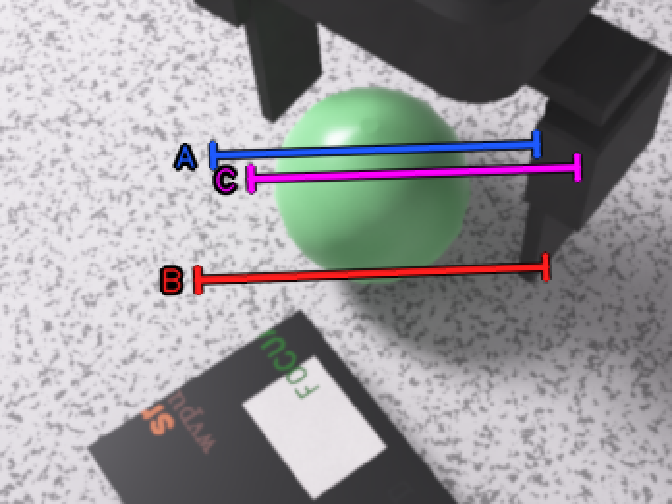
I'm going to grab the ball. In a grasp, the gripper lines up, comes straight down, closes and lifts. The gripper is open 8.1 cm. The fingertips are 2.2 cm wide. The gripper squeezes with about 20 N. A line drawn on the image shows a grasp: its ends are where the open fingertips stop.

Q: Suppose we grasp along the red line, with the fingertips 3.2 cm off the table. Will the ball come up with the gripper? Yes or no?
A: No
